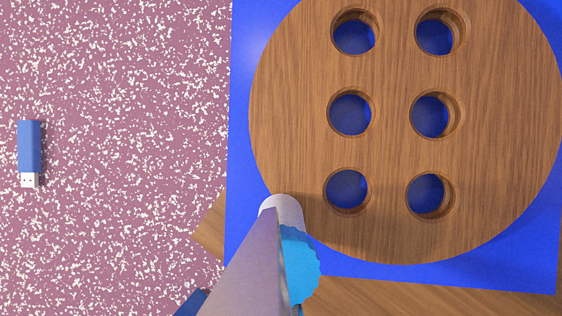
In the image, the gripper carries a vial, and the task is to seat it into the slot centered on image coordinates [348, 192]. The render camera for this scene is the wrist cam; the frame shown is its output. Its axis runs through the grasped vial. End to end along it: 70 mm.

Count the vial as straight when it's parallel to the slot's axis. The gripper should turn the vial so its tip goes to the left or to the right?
So the tip goes to the right.
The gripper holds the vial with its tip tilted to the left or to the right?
The tip is tilted to the left.
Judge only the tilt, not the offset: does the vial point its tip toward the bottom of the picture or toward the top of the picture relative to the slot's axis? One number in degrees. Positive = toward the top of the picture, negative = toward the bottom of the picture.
9
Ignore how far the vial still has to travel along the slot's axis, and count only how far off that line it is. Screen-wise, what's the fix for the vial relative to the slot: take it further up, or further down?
Take it further up on the screen.
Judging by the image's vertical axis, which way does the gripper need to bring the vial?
Up
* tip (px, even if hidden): [280, 214]
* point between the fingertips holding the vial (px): [280, 248]
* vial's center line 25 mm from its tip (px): [280, 230]
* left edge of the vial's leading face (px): [260, 214]
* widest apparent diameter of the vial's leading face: 39 px
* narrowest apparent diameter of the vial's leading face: 37 px
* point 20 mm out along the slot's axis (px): [351, 197]
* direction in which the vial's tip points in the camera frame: [0.00, -0.19, 0.98]
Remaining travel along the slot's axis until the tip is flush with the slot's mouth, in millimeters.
Can't tell exactly when looking along the axis: probably 0 to 19 mm. A look from the side would help.
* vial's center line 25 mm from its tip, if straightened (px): [274, 223]
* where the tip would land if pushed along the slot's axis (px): [281, 212]
